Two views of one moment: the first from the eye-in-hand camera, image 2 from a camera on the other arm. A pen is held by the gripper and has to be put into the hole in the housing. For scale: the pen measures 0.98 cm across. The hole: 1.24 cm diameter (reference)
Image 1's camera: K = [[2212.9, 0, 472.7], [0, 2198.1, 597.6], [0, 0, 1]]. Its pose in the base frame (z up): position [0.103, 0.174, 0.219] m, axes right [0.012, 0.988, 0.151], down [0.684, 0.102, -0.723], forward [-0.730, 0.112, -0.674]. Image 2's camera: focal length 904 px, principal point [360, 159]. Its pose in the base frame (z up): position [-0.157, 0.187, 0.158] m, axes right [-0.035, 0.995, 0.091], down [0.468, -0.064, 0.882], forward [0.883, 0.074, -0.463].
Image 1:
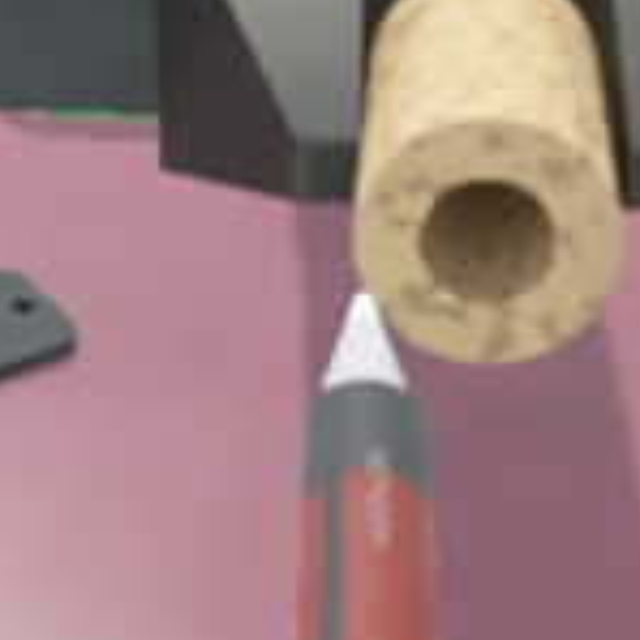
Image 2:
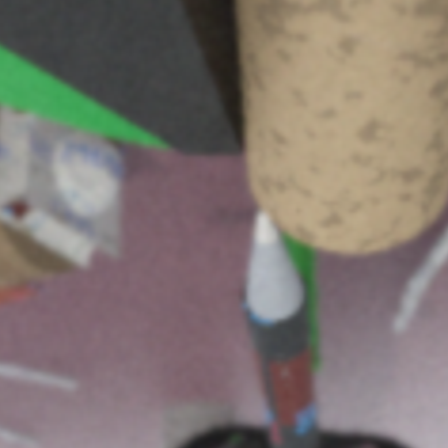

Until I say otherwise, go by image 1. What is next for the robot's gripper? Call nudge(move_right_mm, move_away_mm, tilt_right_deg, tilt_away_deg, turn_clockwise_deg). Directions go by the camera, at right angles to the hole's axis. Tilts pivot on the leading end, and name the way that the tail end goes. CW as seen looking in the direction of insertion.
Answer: nudge(10.7, -0.4, -2, -1, 0)
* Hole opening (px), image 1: [487, 244]
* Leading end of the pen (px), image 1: [363, 298]
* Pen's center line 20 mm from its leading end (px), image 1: [364, 417]
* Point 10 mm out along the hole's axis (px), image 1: [488, 293]
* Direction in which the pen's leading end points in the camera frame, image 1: [-0.04, -0.57, 0.82]
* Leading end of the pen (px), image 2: [263, 211]
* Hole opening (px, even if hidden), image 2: [351, 164]
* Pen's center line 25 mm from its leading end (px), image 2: [276, 302]
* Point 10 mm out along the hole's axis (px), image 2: [347, 212]
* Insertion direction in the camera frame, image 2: [0.05, -0.61, -0.79]
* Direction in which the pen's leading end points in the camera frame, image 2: [0.01, -0.59, -0.81]
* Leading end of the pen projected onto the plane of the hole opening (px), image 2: [260, 158]
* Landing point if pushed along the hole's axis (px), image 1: [367, 244]
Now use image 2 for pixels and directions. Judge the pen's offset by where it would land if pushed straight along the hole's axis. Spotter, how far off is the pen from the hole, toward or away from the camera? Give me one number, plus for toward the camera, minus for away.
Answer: -0.9 mm
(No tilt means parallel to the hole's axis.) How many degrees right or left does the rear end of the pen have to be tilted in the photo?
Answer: 2° left.
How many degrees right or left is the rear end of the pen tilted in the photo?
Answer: 2° right.
